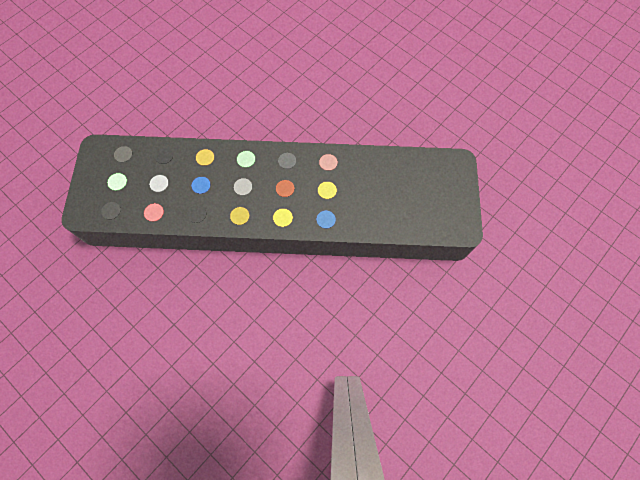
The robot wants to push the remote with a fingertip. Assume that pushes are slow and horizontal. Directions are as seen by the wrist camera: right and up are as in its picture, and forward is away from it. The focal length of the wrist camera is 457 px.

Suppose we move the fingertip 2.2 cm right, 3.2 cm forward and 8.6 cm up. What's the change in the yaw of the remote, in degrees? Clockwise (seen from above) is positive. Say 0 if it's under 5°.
-29
